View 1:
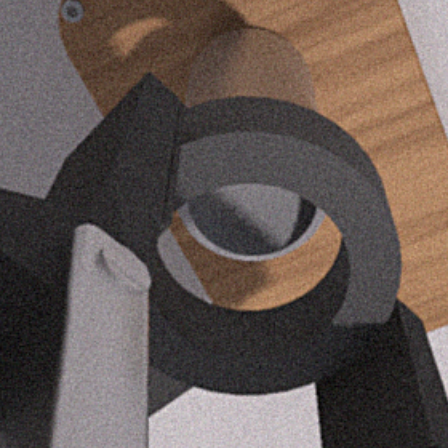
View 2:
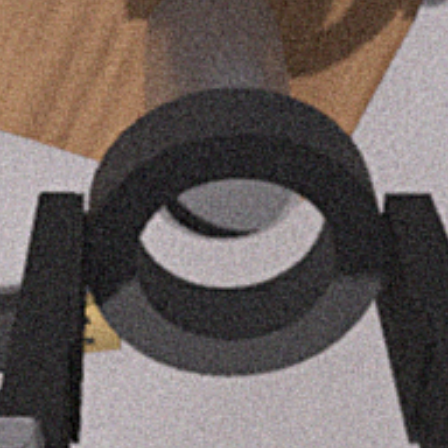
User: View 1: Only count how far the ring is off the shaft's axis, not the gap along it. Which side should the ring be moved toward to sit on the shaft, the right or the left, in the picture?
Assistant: right
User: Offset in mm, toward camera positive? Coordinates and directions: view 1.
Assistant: -0.7 mm
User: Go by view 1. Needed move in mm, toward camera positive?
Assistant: 0.7 mm
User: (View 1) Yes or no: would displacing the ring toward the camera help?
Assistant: Yes
